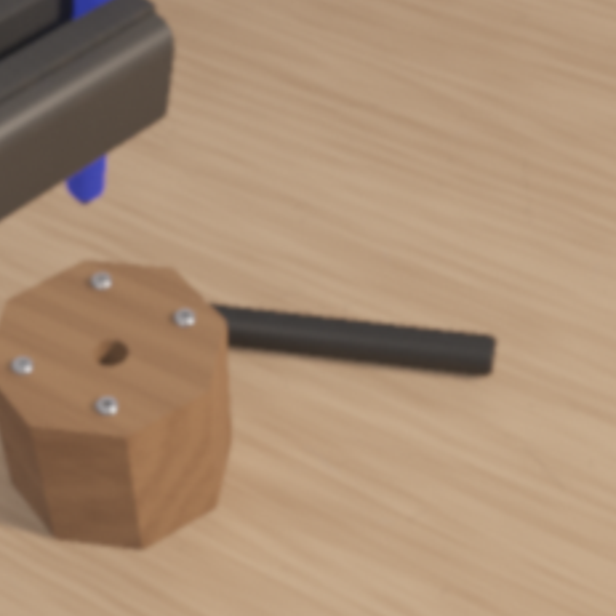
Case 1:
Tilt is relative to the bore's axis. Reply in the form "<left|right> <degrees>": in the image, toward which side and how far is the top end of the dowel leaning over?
right 8.7
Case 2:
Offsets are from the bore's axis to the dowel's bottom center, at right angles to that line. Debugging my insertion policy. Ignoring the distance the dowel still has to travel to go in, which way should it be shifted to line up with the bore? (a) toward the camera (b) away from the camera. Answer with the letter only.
a
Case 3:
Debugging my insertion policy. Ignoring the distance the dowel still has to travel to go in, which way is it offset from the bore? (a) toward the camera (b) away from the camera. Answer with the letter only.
b
